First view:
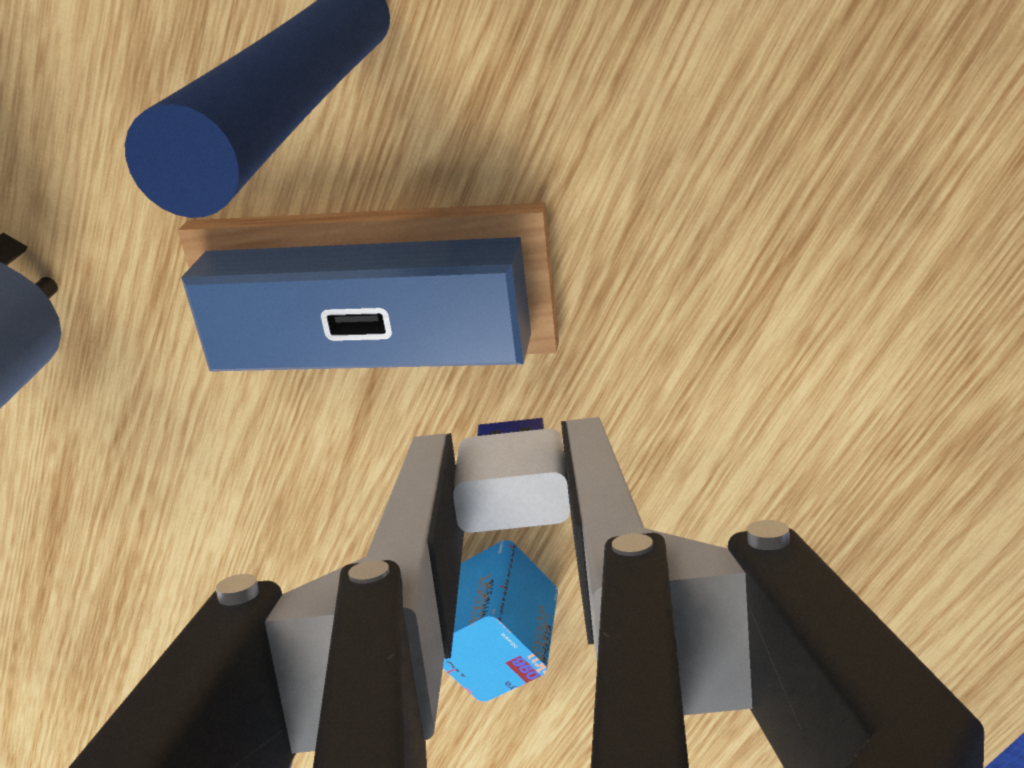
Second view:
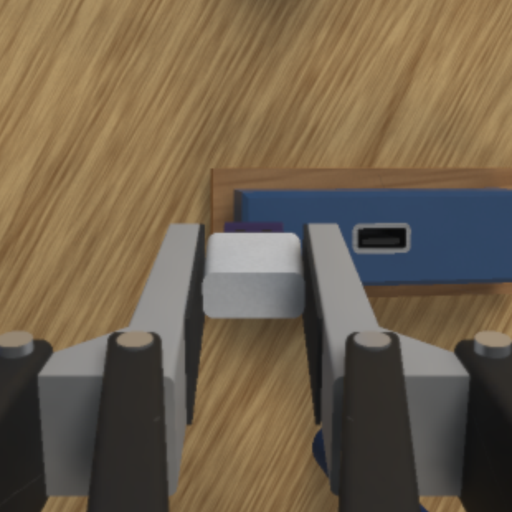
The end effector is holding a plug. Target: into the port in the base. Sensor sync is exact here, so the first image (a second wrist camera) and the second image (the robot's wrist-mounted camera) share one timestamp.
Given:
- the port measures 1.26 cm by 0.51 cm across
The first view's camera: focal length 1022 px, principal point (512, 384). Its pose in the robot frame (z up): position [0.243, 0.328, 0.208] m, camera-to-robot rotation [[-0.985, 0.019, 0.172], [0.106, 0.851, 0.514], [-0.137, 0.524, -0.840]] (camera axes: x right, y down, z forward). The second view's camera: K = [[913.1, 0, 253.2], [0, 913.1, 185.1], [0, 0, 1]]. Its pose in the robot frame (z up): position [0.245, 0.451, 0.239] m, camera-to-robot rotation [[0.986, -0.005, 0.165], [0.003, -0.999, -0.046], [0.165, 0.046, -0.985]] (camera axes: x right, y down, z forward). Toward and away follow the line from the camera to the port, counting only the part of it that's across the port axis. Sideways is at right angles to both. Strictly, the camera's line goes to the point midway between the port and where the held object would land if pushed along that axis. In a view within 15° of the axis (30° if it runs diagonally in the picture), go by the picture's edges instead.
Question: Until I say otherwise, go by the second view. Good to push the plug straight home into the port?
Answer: Not yet. Swing the plug's rear end 9.2° right and 14.2° toward the top of the picture, pivoting on its tip. Shift the plug 38.1 mm right and 5.5 mm toward the bottom of the picture. Then push it straight in.
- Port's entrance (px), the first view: (356, 324)
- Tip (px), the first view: (511, 432)
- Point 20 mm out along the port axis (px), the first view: (329, 372)
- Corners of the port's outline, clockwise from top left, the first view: (325, 314), (382, 312), (386, 334), (330, 335)
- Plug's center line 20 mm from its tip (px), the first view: (511, 472)
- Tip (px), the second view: (253, 231)
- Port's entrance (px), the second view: (381, 238)
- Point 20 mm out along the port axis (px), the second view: (408, 247)
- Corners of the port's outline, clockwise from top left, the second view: (357, 228), (406, 227), (406, 248), (357, 248)
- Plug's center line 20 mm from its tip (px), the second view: (253, 268)
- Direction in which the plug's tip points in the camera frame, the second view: [0.00, -0.29, 0.96]
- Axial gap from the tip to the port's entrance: 34.0 mm
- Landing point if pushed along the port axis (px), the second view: (230, 218)
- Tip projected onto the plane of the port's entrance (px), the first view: (533, 341)

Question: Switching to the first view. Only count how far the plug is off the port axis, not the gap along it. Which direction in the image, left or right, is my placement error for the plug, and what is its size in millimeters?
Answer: Right, 36.4 mm

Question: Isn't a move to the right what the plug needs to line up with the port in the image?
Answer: No
